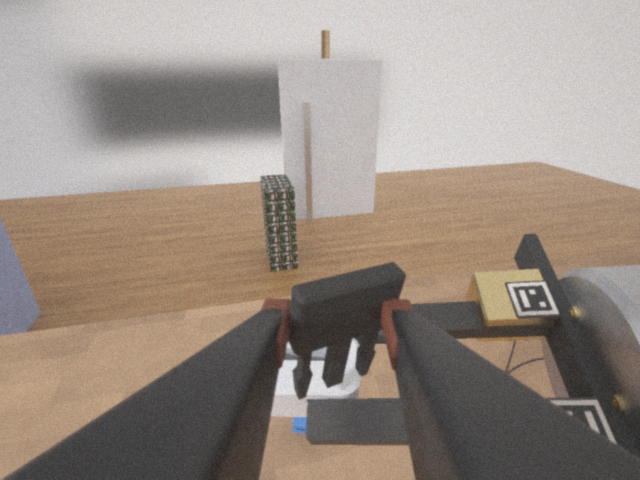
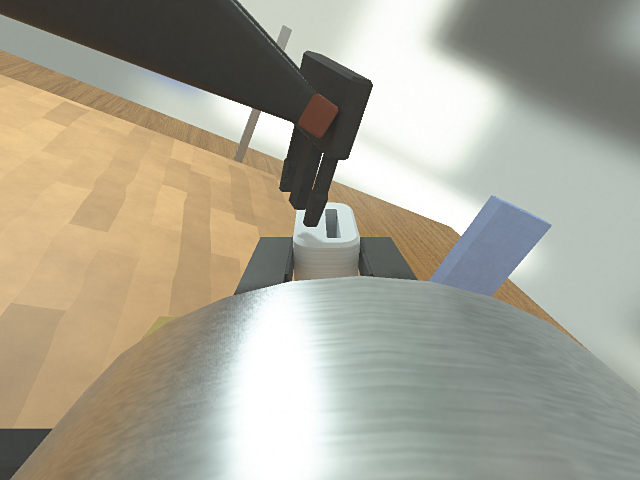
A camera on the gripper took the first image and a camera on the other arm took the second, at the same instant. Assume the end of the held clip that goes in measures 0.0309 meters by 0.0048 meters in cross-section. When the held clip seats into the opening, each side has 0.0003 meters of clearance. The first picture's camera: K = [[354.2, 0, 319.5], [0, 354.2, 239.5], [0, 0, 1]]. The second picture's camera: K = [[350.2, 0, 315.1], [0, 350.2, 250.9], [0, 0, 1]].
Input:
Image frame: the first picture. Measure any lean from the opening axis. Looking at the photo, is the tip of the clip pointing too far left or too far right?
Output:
It's pointing too far left.
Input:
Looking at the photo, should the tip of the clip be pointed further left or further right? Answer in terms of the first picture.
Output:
It should be pointed further right.
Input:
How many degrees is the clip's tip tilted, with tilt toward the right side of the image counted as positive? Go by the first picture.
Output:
-9.2°
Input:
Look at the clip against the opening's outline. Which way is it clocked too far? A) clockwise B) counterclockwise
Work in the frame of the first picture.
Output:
B
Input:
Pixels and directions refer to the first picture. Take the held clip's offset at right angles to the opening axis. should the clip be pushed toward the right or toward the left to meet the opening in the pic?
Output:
toward the left
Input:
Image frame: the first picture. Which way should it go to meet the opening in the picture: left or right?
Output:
Left
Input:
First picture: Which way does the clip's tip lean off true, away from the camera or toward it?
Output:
Toward
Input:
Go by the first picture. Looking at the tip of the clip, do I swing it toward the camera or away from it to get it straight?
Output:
Away
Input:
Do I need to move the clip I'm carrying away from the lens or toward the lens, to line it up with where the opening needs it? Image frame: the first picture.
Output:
I need to move it away from the lens.
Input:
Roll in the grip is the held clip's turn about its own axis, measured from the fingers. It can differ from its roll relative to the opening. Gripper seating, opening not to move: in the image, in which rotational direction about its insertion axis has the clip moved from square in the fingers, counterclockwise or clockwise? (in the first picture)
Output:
Counterclockwise
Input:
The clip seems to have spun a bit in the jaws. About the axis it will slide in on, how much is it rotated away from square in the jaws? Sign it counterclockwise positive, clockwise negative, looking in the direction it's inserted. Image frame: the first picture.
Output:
27.2°
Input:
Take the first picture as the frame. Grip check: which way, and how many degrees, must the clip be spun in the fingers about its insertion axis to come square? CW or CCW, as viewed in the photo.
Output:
CW 27.2°
